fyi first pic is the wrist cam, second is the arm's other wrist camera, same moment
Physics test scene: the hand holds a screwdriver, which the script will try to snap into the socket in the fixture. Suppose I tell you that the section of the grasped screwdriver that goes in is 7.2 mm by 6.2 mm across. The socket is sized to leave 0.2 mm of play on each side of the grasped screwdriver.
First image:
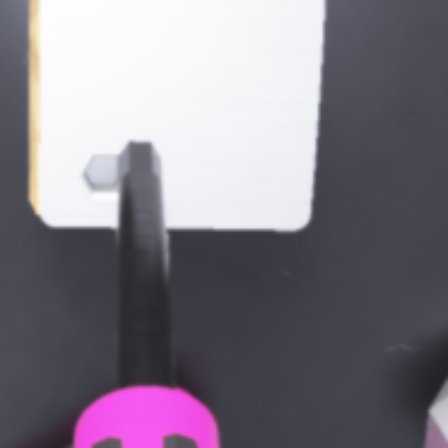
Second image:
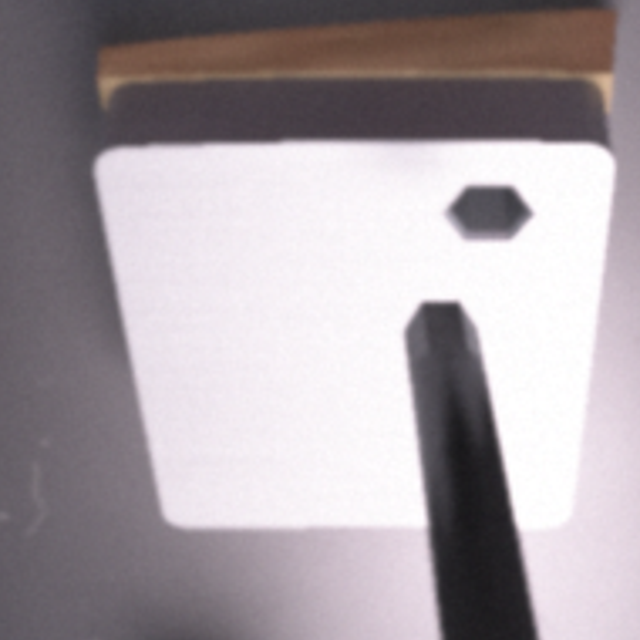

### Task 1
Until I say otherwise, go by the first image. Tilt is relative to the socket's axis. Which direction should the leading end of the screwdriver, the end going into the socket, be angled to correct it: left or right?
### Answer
left
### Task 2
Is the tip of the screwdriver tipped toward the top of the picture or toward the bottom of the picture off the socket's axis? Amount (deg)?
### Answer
19 degrees up
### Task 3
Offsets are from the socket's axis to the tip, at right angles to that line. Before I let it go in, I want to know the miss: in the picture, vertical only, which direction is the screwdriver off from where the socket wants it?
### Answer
Up
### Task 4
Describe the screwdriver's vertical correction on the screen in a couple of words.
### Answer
Move it down
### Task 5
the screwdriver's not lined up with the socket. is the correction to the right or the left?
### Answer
to the left
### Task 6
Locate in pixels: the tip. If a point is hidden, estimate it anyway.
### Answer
(139, 155)
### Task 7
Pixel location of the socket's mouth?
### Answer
(106, 176)
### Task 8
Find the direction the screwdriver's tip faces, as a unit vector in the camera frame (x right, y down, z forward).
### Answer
[0.06, -0.68, 0.73]
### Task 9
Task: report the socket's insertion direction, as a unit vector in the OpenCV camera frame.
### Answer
[0.00, -0.41, 0.91]
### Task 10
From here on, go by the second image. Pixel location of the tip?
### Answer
(440, 326)
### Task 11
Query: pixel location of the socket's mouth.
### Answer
(488, 213)
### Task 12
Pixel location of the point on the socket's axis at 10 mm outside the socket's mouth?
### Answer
(491, 289)
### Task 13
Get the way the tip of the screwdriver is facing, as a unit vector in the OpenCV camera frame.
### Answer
[-0.06, -0.67, 0.74]
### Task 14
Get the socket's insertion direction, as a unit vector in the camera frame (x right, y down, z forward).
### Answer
[0.00, -0.88, 0.48]
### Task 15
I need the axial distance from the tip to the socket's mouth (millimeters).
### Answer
9.5
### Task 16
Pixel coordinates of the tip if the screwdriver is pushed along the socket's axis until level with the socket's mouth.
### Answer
(439, 254)
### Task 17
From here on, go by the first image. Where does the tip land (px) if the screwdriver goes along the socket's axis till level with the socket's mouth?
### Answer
(133, 144)
